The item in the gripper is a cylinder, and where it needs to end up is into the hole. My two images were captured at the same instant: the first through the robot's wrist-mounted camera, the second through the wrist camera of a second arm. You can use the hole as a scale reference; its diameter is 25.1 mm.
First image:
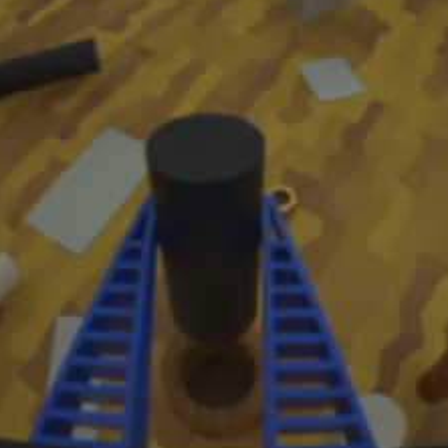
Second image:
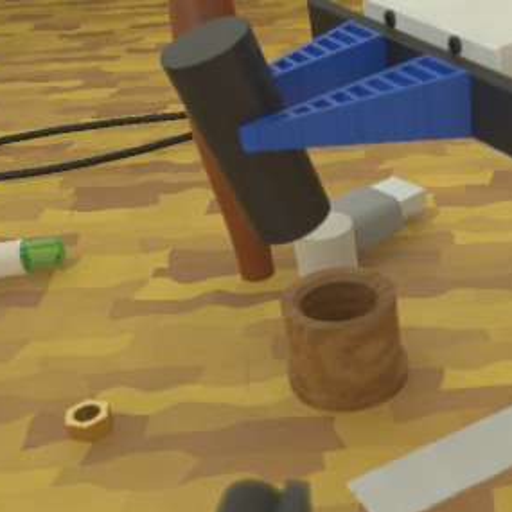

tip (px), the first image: (214, 307)
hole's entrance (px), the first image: (217, 370)
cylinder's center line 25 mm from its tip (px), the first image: (210, 244)
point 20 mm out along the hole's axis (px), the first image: (213, 354)
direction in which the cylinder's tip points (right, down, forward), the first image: [-0.01, 0.72, 0.70]
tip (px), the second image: (292, 218)
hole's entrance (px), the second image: (338, 296)
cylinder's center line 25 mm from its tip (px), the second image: (255, 143)
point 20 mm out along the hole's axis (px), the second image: (330, 240)
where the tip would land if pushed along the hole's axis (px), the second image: (307, 306)
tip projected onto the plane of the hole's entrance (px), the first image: (219, 338)
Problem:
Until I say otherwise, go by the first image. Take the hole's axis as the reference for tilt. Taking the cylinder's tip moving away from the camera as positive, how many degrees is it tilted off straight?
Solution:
-15°
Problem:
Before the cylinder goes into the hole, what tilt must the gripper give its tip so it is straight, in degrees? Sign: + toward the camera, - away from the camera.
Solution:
-15°
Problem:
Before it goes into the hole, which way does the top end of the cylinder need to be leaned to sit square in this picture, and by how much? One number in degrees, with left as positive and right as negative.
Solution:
4°
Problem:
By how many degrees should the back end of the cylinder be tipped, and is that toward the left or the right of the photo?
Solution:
4°, toward the left.
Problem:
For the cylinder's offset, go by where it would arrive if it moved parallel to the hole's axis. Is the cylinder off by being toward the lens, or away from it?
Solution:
Away from the lens, 10 mm.
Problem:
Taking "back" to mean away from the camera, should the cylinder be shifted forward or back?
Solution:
forward
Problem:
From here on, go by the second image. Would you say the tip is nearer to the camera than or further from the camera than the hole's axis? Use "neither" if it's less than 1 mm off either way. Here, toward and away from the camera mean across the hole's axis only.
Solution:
nearer
